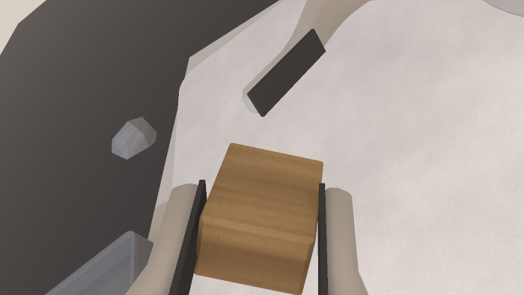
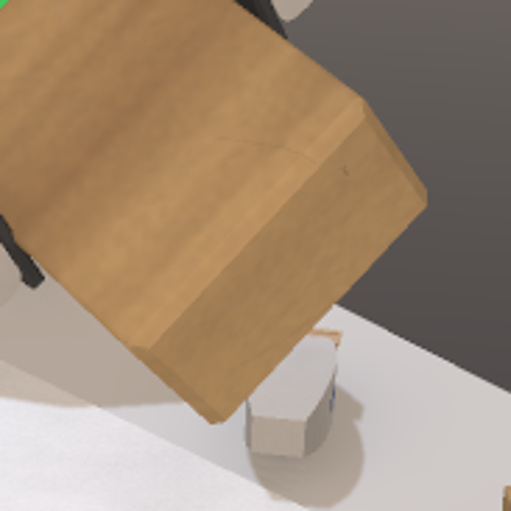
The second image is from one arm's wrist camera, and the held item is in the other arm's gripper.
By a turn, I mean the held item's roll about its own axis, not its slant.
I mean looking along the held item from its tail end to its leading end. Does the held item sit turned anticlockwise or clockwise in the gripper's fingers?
Clockwise
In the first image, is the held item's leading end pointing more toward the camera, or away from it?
Away
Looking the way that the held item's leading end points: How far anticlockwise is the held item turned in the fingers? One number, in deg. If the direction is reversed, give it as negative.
-9
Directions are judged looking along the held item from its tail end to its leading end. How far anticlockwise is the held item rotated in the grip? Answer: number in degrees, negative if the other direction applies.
-9
